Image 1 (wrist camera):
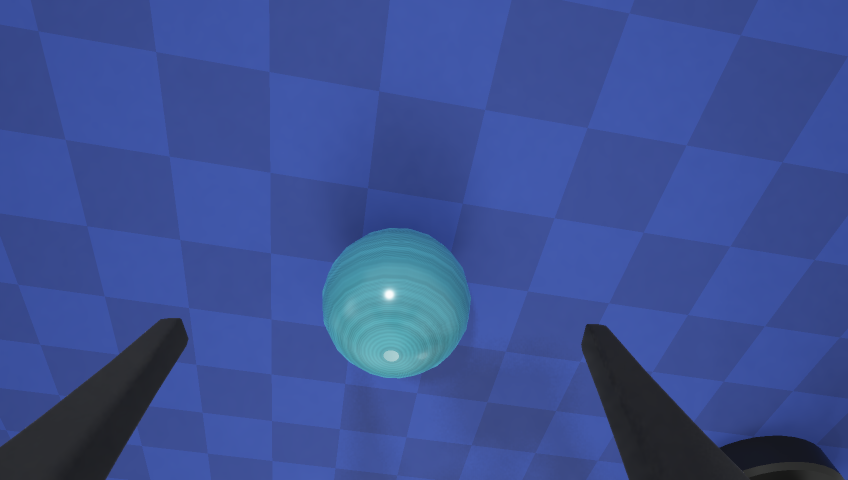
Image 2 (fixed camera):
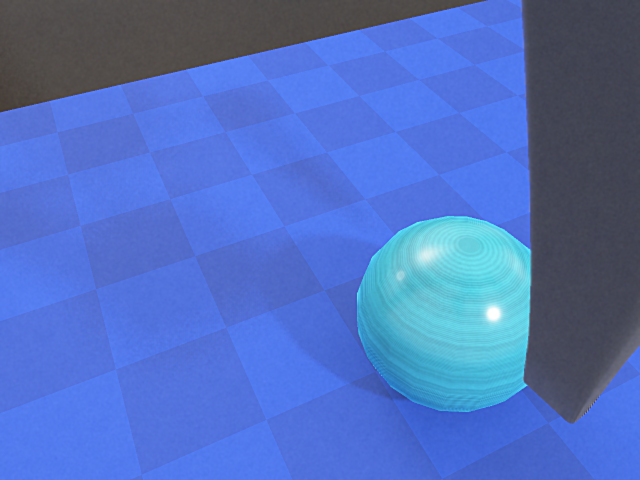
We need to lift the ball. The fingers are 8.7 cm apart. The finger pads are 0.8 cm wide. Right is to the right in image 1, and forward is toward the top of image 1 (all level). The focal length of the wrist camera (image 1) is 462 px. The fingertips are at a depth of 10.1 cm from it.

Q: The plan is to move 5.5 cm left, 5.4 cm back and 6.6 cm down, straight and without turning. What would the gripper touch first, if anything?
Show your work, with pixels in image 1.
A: Path of the gripper's tip: [383, 332] to [268, 314]
Height above the table: 10.4 cm to 3.8 cm
After 7.3 cm, a finger hits the ball at [413, 326].
Answer: The ball
